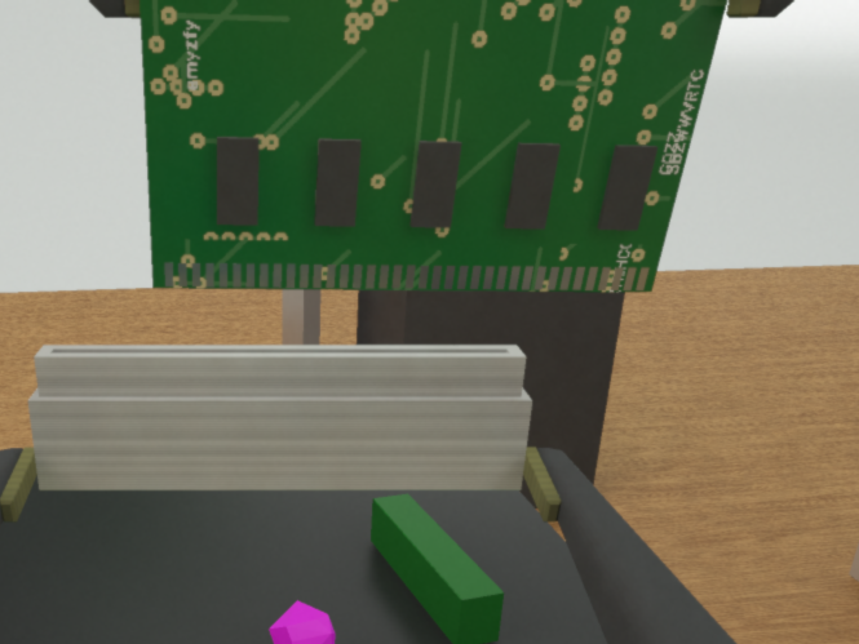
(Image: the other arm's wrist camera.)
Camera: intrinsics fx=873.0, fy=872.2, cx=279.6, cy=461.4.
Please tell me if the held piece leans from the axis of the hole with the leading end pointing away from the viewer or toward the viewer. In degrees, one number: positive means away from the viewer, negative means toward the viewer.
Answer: 6

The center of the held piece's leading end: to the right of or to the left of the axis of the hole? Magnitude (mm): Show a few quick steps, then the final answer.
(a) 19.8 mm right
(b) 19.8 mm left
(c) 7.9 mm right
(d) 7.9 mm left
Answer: Leading end at [406, 289], hole at [280, 351]
Gap along the axis ≈ 12.8 mm
Pushed straight in, it lands at [401, 369]
Its miss has a component of 121.4 px to the right
Scale that way ≈ 6.13 px/mm
Offset = 121.4 / 6.13 = 19.8 mm
=> a

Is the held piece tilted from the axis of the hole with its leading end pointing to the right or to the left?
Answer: Left

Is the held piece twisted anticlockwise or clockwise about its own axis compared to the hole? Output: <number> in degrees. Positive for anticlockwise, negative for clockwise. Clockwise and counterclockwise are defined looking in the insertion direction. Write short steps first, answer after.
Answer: Across its leading end, its midline runs from [164, 287] to [638, 291]
Matched to the hole, that would run from [165, 281] to [644, 296]
So it's rolled about 4° anticlockwise
=> 4

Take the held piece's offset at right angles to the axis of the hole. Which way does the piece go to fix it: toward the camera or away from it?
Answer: Away from the camera, 8.2 mm.

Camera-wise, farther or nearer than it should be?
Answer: Nearer
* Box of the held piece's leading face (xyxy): [163, 285, 641, 293]
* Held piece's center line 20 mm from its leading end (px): [421, 152]
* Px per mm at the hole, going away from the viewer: 1.8
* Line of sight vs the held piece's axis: 71°
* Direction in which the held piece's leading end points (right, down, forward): [-0.03, 0.86, 0.52]
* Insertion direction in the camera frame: [0.00, 0.91, 0.42]
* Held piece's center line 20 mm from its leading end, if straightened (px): [414, 150]
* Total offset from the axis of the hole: 21.4 mm
